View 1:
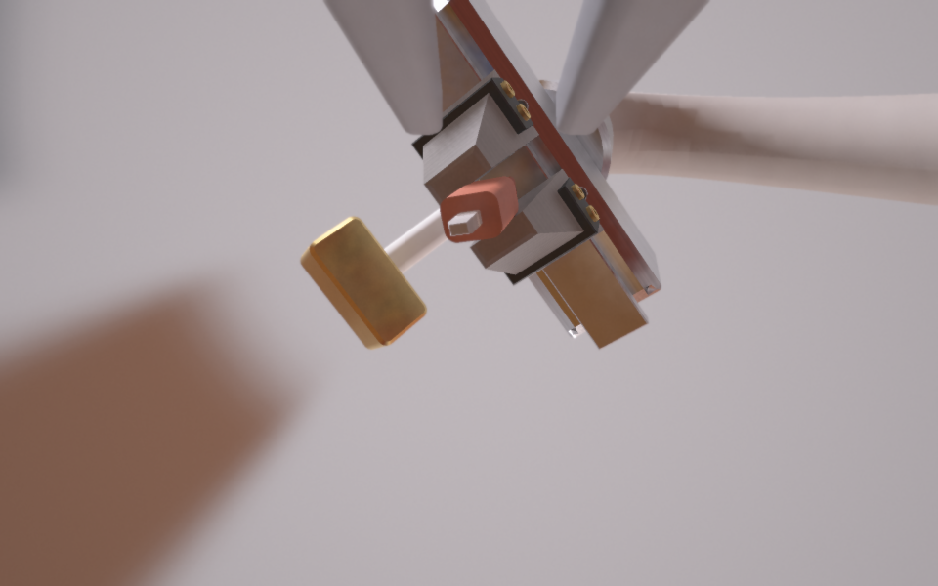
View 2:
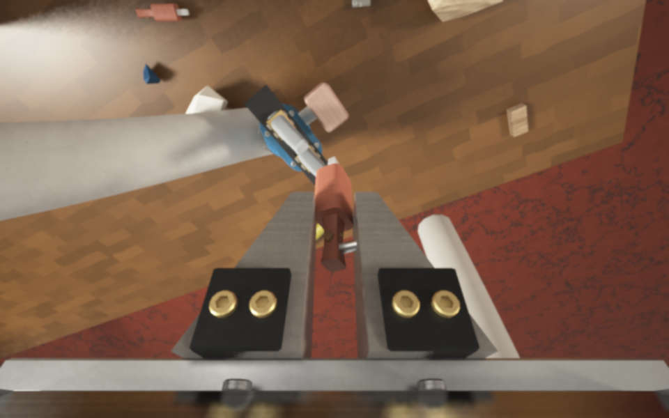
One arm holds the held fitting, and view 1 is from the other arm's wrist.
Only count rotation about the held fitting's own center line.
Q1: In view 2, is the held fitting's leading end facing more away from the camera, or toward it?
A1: Away
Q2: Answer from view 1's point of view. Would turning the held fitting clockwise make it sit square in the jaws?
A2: No
